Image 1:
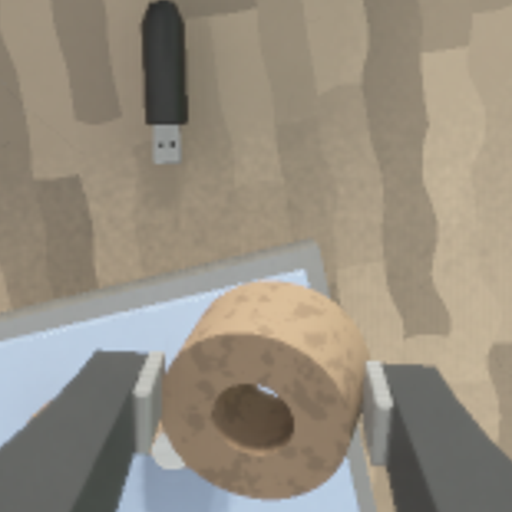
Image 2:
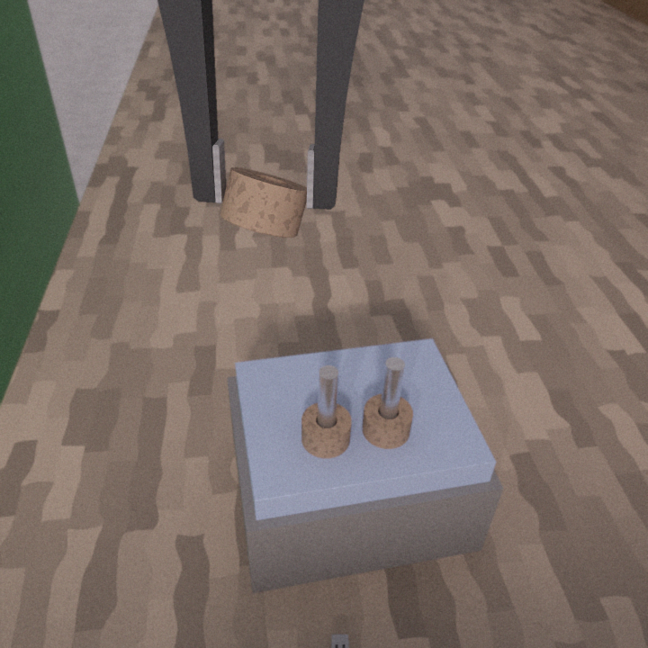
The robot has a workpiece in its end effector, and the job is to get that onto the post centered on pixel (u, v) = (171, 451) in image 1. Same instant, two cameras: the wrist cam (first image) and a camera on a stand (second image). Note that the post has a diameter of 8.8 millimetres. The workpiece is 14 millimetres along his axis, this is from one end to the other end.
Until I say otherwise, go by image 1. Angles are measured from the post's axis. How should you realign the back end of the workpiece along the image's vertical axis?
Tilt it up

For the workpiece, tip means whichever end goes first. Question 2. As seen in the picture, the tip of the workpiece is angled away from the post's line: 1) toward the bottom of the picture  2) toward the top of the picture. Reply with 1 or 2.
2

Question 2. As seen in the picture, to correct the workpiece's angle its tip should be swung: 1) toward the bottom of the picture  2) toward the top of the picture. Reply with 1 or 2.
1

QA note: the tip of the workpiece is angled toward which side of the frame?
Right

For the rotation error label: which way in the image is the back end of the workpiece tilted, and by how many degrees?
Left, 14°

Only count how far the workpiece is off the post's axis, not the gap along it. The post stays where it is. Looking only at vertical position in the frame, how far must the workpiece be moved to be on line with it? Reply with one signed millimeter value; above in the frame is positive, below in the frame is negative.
-34.6 mm

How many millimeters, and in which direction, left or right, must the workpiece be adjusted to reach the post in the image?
23.3 mm, left
